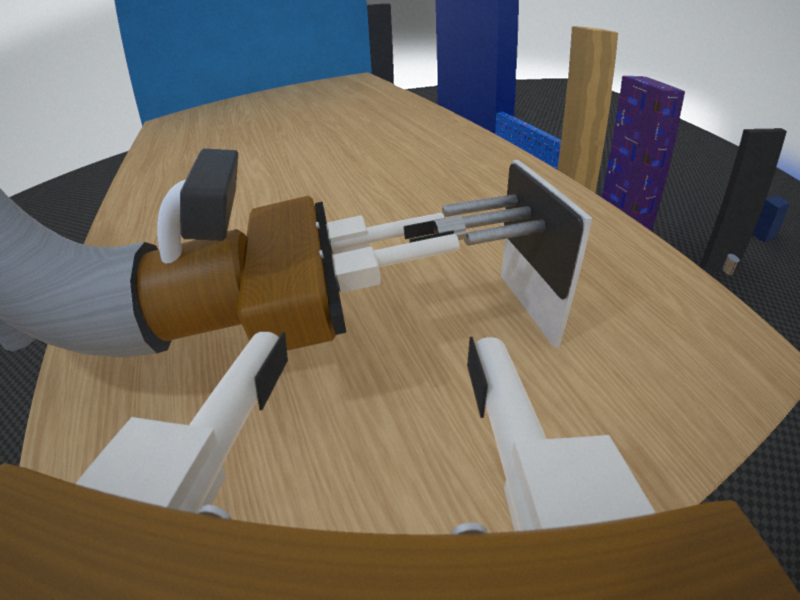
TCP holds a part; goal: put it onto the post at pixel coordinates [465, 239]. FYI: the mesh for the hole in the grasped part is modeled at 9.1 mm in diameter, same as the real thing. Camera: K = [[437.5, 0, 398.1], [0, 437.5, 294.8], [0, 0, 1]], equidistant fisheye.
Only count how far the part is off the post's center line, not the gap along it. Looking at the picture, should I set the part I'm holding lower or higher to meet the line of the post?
lower
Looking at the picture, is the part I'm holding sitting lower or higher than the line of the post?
higher
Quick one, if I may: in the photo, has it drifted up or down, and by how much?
Up, 8 mm
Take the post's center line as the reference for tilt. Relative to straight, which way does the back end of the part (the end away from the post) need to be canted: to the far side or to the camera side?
Camera side
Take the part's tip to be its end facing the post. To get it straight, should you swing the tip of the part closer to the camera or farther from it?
farther
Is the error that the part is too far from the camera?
No
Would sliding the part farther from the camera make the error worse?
No
